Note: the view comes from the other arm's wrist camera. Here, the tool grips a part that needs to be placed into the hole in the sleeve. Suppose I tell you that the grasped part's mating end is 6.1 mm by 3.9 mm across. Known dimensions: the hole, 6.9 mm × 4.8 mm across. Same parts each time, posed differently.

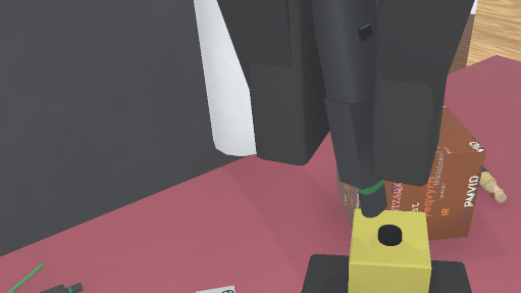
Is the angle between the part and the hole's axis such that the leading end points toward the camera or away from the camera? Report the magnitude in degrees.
away, 2°

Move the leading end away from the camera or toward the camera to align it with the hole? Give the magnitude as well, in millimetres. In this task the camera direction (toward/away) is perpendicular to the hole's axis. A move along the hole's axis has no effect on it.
toward, 0.6 mm

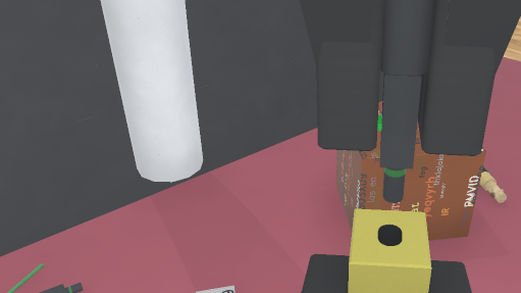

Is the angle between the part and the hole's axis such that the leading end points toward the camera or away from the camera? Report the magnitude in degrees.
0°

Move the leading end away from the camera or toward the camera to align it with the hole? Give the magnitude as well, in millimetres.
0.0 mm

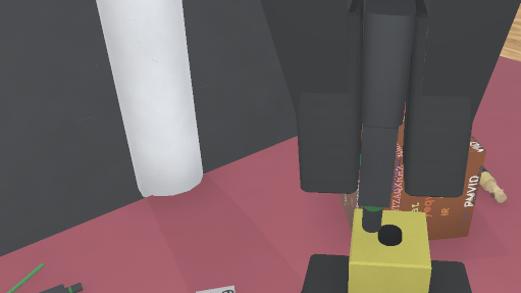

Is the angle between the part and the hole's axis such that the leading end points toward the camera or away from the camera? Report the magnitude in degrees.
away, 7°

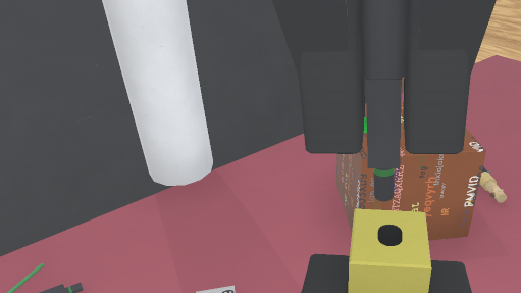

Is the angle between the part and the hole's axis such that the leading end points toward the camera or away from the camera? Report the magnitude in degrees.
away, 1°

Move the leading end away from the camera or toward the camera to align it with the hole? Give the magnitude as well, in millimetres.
toward, 2.5 mm

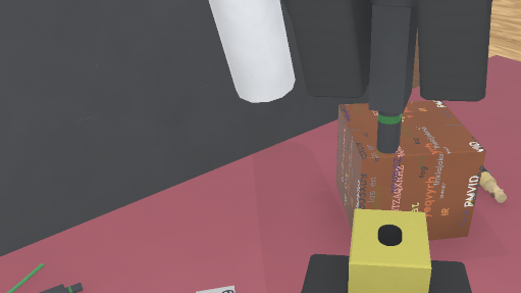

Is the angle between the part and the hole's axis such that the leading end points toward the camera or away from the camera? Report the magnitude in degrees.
toward, 1°

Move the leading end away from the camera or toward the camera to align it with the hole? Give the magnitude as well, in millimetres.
toward, 0.8 mm

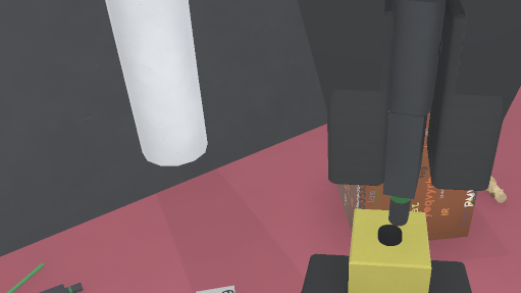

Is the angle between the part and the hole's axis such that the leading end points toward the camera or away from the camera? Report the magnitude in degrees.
away, 3°

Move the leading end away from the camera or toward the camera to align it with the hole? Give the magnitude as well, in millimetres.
toward, 1.5 mm
